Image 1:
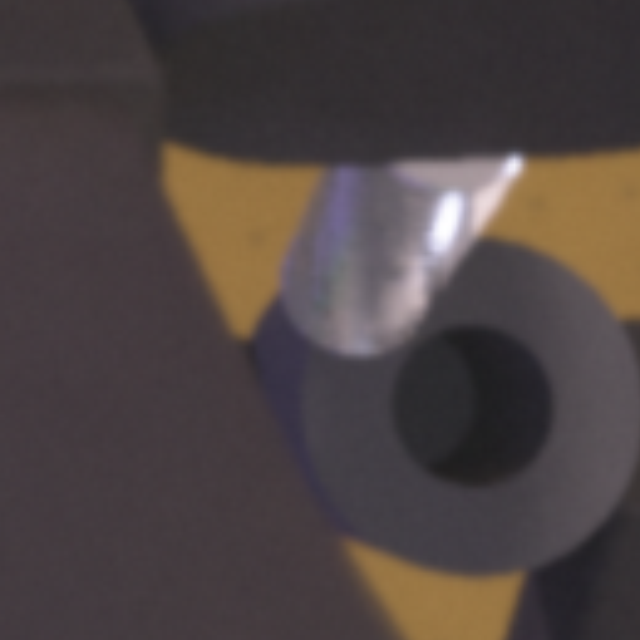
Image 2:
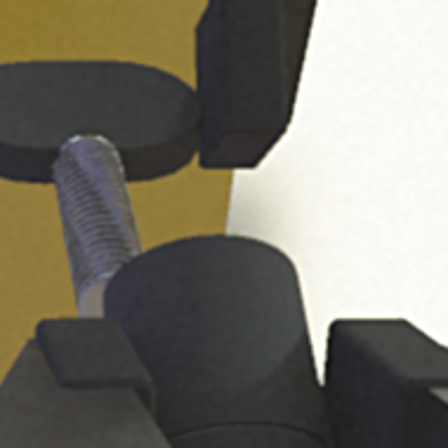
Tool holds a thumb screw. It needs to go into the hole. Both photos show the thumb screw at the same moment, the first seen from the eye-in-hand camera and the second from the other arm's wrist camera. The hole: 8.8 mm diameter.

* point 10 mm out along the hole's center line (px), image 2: (186, 212)
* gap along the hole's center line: 3 mm
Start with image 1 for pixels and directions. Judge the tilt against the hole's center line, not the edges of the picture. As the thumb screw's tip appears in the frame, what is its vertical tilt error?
Tip tilted down
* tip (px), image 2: (115, 305)
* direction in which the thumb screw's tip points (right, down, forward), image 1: [0.04, 0.36, 0.93]
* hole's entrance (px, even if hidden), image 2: (199, 294)
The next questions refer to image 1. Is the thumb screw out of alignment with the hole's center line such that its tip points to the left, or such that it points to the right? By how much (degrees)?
right, 1°
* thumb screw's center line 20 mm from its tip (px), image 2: (91, 194)
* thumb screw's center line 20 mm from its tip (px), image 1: (420, 160)
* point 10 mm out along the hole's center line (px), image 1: (519, 411)
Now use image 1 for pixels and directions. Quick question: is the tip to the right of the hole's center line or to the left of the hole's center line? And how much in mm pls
left, 7 mm
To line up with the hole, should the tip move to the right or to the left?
right
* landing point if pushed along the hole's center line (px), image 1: (340, 289)
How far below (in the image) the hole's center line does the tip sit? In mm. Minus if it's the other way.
-6
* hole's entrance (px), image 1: (472, 405)
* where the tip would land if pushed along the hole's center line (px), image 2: (118, 332)
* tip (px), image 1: (352, 288)
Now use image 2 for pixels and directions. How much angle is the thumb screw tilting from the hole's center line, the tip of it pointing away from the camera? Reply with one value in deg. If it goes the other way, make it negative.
-16
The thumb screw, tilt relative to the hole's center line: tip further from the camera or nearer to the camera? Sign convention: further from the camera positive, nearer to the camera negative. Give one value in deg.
-16
